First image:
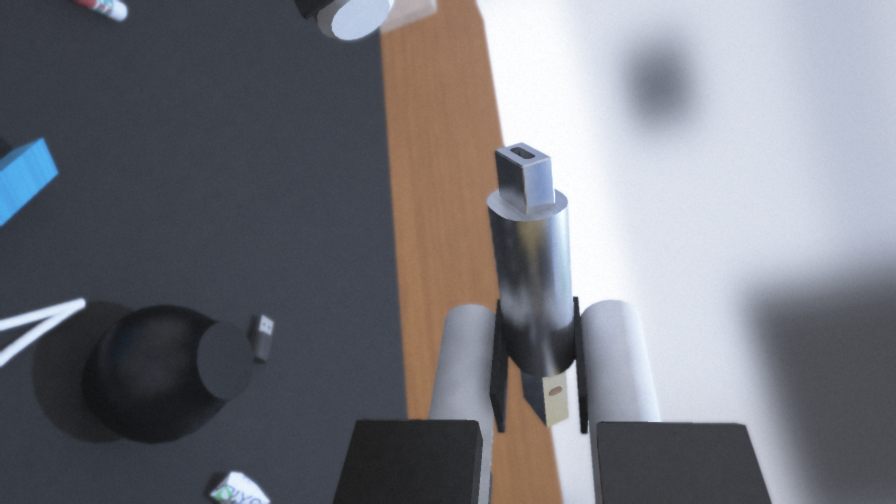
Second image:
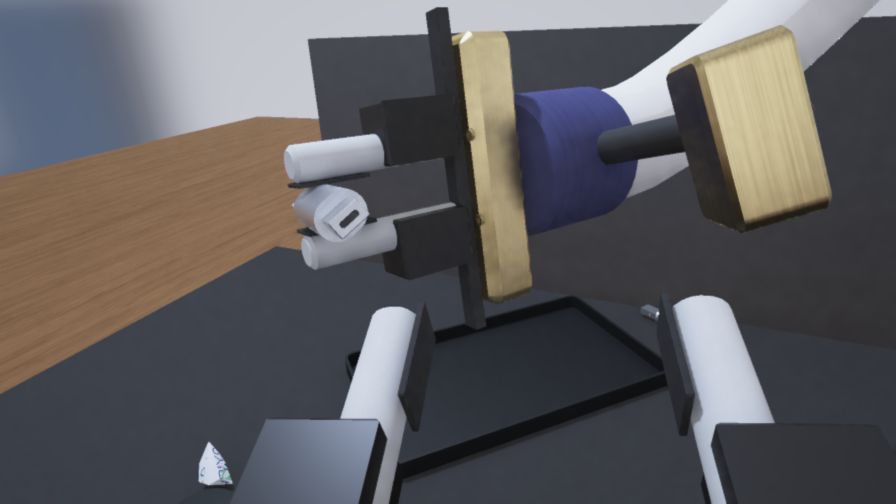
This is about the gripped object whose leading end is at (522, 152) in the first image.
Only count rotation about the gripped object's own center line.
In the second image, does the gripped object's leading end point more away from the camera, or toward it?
toward
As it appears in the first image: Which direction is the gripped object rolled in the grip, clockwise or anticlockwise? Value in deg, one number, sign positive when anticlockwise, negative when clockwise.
31
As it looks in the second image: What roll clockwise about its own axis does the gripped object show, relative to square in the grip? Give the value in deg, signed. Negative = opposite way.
-31
